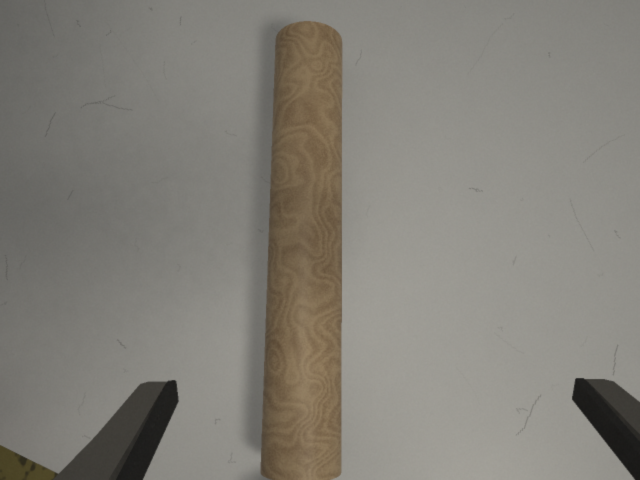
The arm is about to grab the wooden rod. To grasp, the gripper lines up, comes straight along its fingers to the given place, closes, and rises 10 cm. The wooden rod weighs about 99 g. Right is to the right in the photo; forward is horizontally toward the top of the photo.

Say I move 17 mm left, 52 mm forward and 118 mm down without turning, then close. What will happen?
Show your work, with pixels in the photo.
Open fingertips: (222, 251) and (397, 250)
Their height above the table: 7 mm
Way in: clear.
The fingers overlap it by 32 mm from their tips.
Width at the pads: 32 mm
Once gripped, the pads press on it head-on.
Weight: about 99 g
Center of mass: (305, 237)
The pads can hold that.
Answer: It's held firmly, and lifts cleanly.

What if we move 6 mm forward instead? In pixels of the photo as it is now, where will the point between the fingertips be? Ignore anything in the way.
(373, 359)

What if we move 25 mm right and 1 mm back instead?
(496, 396)

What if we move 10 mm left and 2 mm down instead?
(327, 388)
